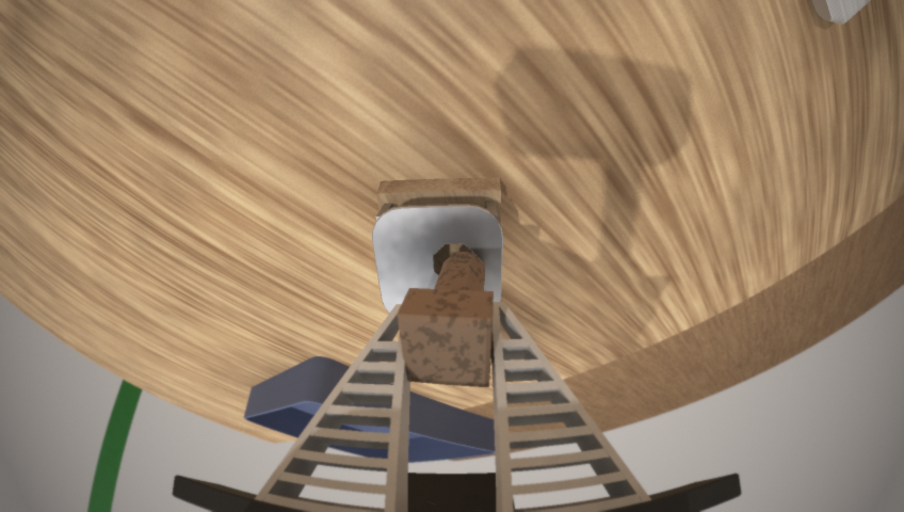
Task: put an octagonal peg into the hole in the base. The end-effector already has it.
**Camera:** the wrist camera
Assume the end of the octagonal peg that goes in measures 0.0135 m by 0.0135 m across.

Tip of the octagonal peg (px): (464, 270)
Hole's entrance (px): (455, 263)
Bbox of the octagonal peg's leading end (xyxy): [443, 251, 485, 288]
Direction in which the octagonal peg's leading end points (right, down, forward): [0.13, -0.41, 0.90]
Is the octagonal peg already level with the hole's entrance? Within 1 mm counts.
Yes
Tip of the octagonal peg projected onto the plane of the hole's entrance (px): (464, 269)
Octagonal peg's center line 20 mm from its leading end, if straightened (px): (463, 307)
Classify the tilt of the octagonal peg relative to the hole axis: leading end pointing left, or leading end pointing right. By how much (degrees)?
5 degrees right
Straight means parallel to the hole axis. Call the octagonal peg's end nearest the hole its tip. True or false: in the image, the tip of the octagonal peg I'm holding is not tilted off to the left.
True
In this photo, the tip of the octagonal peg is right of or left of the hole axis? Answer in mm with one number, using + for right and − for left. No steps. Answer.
3
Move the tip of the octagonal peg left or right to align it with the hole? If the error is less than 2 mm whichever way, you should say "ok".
Left
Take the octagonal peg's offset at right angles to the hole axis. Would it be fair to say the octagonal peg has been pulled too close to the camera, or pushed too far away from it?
pushed
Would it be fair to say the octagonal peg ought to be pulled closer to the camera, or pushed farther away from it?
pulled
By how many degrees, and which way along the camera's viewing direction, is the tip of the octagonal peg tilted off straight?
3° away from the camera
